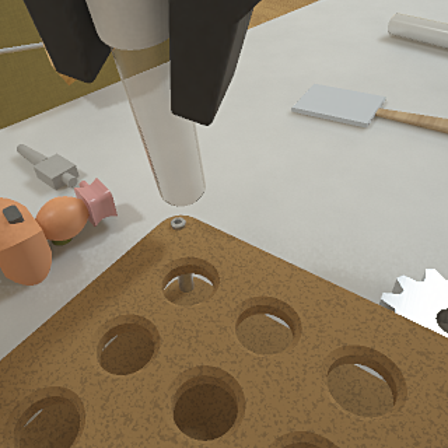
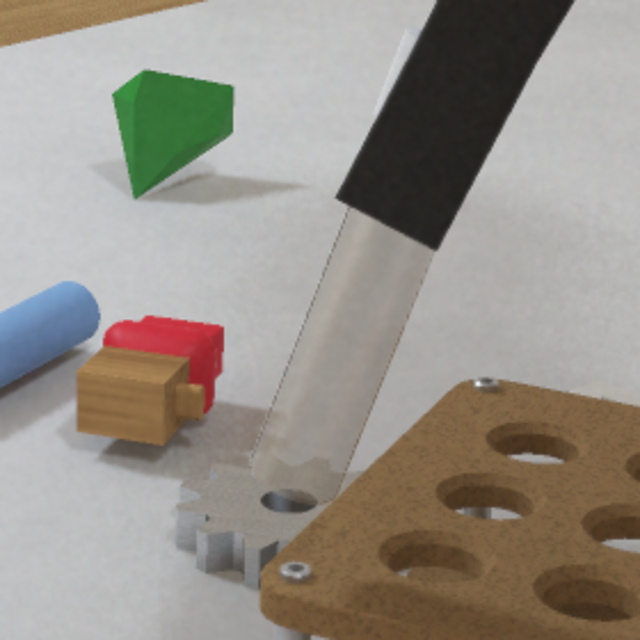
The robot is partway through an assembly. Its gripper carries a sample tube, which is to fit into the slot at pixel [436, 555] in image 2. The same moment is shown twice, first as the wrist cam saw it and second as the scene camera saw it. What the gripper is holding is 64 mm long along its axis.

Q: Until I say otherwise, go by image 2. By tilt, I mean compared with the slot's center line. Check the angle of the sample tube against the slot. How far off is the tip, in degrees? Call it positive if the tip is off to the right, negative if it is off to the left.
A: -17.8°
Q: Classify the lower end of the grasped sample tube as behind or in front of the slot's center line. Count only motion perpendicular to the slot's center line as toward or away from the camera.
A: in front
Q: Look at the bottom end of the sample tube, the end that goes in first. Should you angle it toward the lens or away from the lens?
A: away
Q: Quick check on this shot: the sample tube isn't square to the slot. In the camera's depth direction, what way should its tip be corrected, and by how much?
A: Away from the camera, 2.8°
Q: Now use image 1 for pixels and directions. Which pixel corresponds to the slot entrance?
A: (187, 280)
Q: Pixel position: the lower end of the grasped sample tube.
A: (182, 188)
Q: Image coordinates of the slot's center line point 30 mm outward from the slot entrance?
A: (175, 190)
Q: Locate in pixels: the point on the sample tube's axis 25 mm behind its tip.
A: (167, 127)
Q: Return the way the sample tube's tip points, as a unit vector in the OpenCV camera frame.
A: [0.14, 0.49, 0.86]
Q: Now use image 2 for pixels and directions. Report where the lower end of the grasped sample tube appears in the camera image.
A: (291, 483)
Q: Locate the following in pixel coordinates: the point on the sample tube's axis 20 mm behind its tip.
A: (341, 355)
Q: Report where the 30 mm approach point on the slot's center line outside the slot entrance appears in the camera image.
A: (450, 360)
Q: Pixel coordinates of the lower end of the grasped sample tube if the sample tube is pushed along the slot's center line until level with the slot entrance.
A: (287, 568)
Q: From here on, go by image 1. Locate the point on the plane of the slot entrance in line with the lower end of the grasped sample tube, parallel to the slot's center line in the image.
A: (186, 223)
